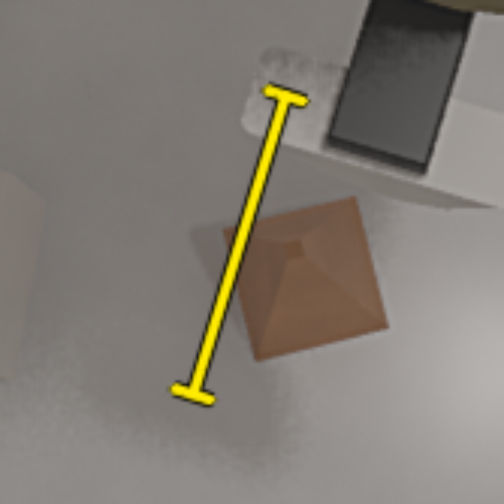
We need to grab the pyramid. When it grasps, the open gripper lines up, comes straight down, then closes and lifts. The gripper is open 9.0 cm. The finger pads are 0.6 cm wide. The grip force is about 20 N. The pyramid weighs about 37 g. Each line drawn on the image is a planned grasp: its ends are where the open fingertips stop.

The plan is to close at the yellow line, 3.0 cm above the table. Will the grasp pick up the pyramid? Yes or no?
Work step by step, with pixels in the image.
Open fingertips: (193, 394) and (285, 95)
Way in: clear.
The fingers overlap it by 0.2 cm from their tips.
They meet a corner or a slope.
That's too steep for friction to hold.
Answer: No
